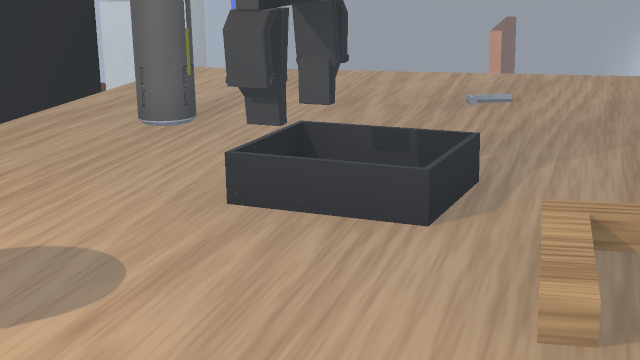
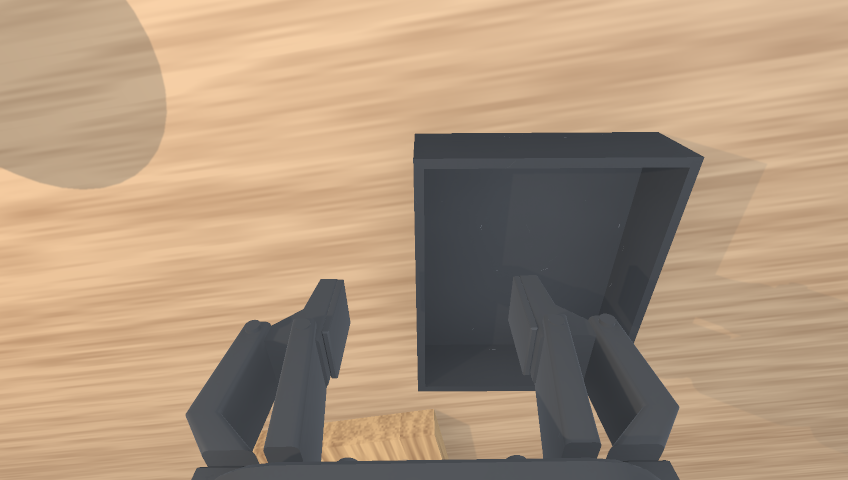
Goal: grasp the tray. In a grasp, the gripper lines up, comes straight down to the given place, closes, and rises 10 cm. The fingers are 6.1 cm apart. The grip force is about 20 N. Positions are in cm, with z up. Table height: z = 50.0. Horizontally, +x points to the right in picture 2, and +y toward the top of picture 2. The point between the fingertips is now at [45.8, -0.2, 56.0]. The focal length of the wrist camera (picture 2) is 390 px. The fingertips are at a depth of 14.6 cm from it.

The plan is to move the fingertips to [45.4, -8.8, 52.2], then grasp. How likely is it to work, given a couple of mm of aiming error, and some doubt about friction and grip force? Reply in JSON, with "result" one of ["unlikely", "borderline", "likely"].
{"result": "unlikely"}

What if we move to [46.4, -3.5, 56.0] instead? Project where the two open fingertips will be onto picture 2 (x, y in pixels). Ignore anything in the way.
[370, 363] and [515, 361]

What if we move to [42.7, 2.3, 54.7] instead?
[265, 227] and [429, 224]

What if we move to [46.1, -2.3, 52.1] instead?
[372, 282] and [497, 280]

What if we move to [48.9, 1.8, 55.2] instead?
[432, 247] and [599, 244]
